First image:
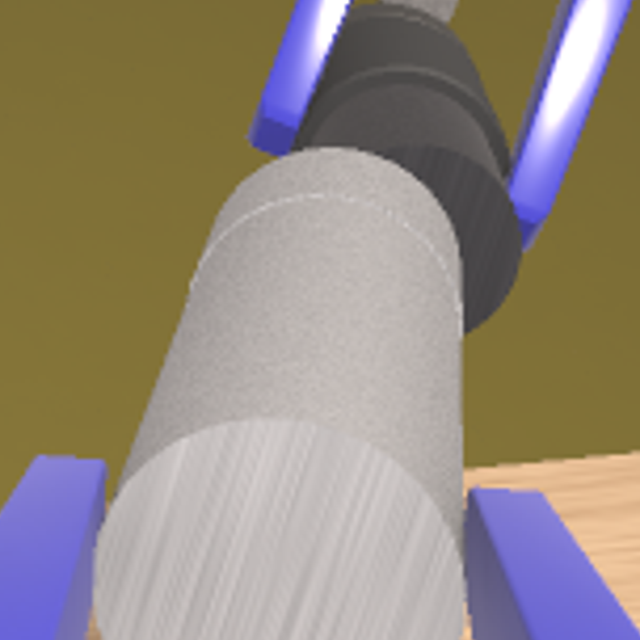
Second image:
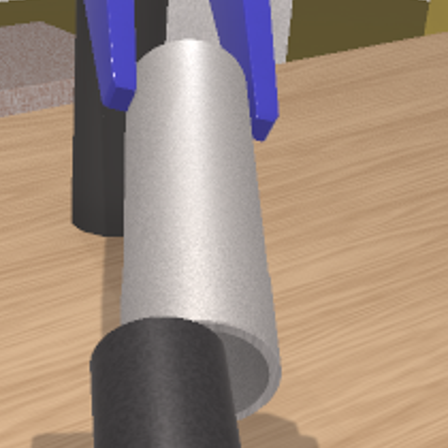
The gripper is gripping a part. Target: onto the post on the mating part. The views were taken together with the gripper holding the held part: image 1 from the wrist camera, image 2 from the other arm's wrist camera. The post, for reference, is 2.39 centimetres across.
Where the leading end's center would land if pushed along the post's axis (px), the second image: [200, 382]
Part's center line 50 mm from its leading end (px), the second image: [191, 199]
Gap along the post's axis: 1 mm
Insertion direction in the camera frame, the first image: [0.12, -0.24, 0.96]
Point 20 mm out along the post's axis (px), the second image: [149, 282]
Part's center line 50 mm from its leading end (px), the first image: [306, 418]

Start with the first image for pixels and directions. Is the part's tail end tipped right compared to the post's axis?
No
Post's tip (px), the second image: [157, 363]
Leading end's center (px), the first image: [332, 270]

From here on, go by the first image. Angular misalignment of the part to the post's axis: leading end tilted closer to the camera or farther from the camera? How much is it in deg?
Farther, 1 deg

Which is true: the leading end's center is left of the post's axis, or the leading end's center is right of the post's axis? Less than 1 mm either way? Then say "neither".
Left

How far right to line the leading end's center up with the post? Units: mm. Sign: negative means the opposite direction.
10
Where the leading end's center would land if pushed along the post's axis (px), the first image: [331, 267]

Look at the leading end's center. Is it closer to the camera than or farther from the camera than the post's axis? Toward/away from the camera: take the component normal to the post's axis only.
Farther
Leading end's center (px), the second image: [200, 377]
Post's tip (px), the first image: [414, 246]
